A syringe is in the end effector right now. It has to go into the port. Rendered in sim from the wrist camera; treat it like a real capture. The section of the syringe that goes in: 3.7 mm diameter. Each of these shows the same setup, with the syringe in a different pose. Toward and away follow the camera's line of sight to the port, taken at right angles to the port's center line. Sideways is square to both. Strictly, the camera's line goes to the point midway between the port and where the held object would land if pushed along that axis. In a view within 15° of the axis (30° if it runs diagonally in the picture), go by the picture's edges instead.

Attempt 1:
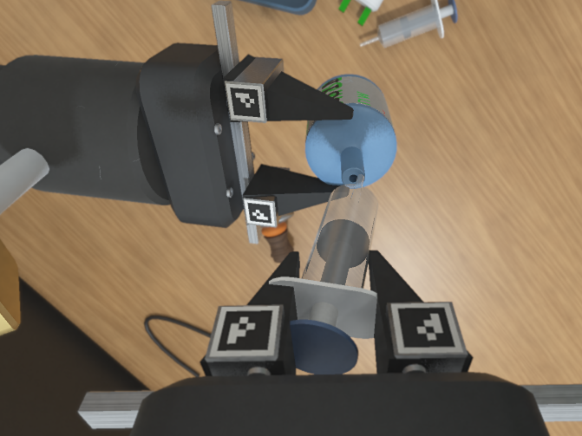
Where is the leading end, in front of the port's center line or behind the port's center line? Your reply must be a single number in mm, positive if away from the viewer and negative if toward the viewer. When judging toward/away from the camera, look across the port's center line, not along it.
-1
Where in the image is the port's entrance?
(353, 178)
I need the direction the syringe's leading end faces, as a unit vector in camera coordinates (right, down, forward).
[0.20, -0.66, 0.72]

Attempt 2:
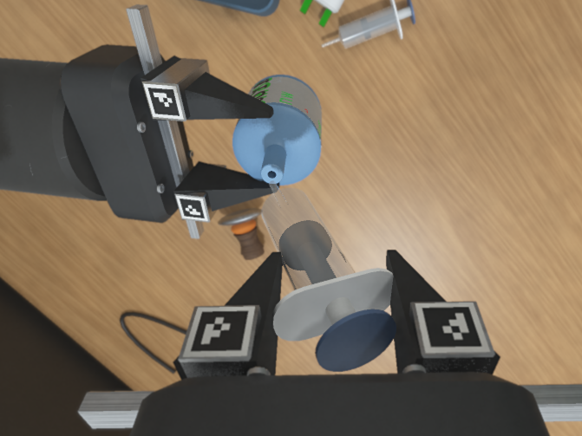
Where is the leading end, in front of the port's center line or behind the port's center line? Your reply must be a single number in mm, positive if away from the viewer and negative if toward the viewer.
-3
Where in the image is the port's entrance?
(271, 174)
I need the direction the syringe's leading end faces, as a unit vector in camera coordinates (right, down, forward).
[-0.36, -0.61, 0.71]

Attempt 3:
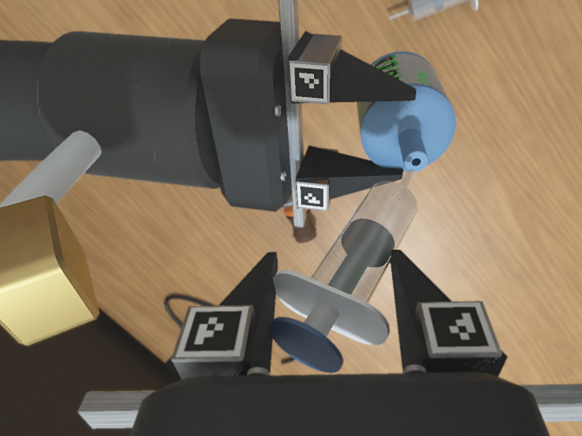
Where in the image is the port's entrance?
(416, 162)
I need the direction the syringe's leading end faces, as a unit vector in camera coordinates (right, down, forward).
[0.46, -0.68, 0.57]

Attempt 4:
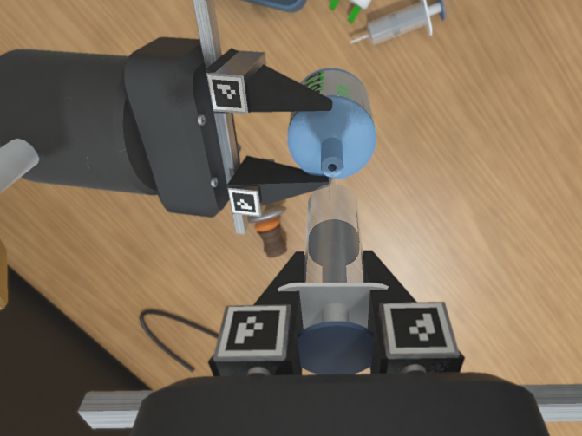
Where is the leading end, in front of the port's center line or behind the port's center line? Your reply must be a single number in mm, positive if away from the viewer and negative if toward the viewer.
0
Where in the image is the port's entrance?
(332, 167)
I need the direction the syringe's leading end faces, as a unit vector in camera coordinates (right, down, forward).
[-0.01, -0.67, 0.75]

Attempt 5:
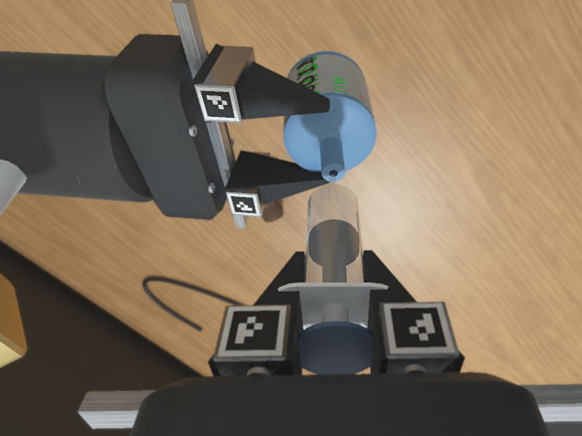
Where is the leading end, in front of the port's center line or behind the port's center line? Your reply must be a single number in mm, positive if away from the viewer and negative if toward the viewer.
1
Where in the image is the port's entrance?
(333, 173)
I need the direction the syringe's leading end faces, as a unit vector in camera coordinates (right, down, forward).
[-0.01, -0.67, 0.75]

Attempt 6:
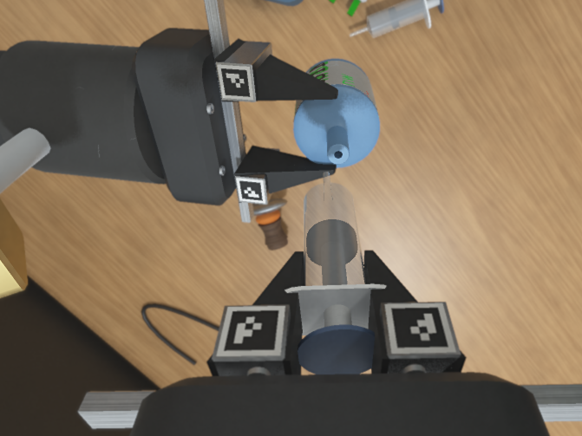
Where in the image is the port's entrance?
(338, 154)
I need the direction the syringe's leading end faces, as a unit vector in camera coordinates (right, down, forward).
[-0.05, -0.69, 0.72]

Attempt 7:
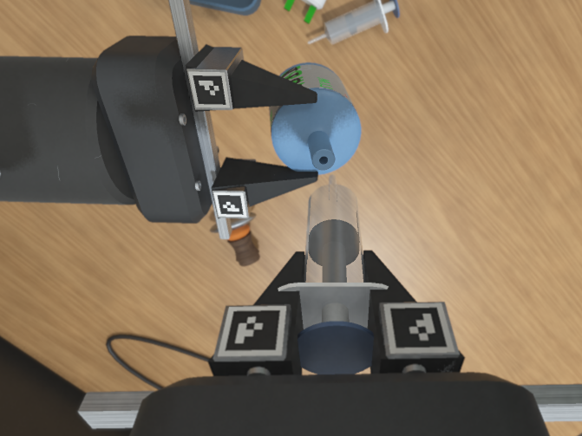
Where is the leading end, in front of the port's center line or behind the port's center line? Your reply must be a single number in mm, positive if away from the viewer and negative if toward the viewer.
5
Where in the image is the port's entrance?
(323, 160)
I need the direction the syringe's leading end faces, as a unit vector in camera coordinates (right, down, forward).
[-0.01, -0.67, 0.75]

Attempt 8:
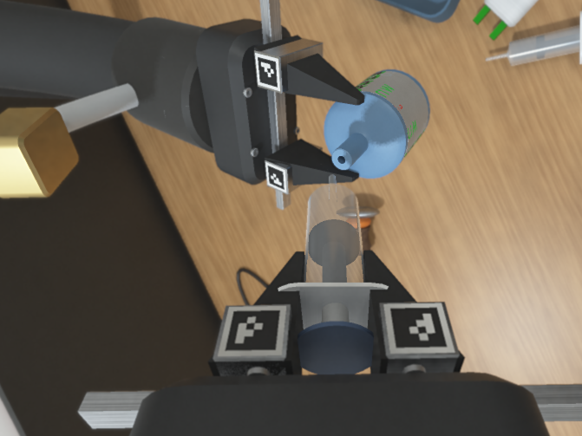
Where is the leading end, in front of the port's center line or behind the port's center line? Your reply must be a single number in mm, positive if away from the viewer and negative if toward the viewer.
1
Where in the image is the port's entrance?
(341, 159)
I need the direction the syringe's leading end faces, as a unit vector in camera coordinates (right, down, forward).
[-0.01, -0.67, 0.75]
